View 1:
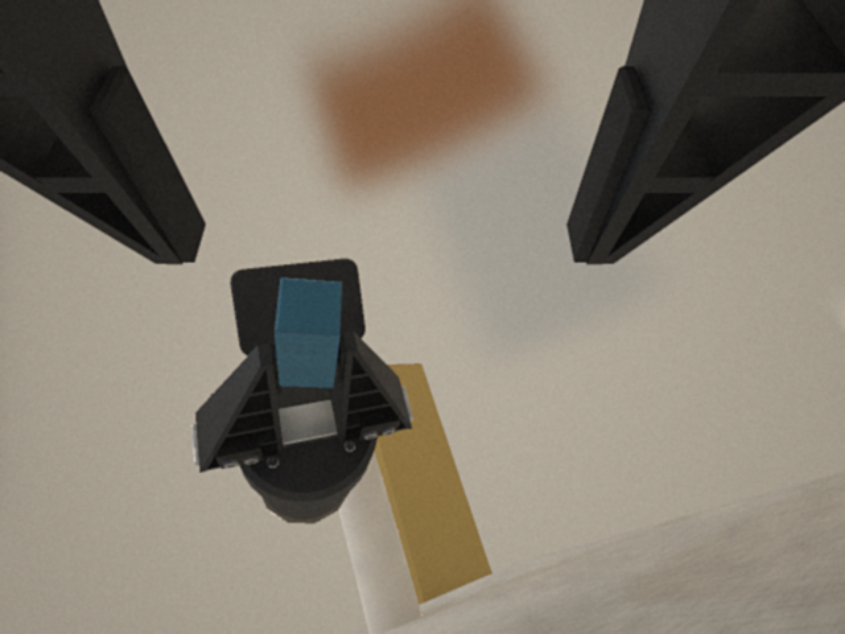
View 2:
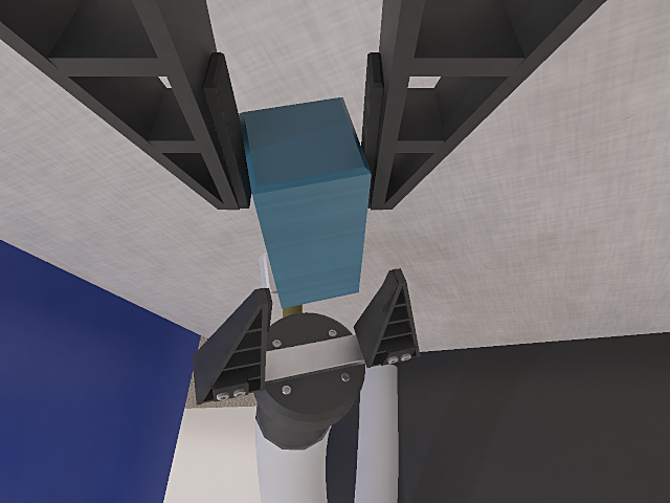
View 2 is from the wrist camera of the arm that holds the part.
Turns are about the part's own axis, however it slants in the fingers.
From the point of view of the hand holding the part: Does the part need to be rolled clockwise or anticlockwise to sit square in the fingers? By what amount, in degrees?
Clockwise, 13°
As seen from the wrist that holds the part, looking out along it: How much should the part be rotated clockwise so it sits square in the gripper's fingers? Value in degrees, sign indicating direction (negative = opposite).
13
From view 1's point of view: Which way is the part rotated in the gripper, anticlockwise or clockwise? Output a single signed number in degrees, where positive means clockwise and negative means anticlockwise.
13
